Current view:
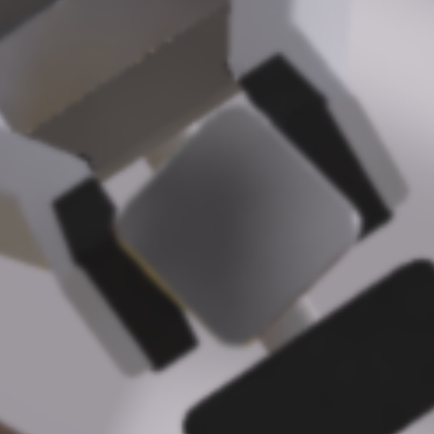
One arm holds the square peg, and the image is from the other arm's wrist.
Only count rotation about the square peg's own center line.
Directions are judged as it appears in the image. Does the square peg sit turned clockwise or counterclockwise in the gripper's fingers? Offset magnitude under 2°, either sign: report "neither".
counterclockwise
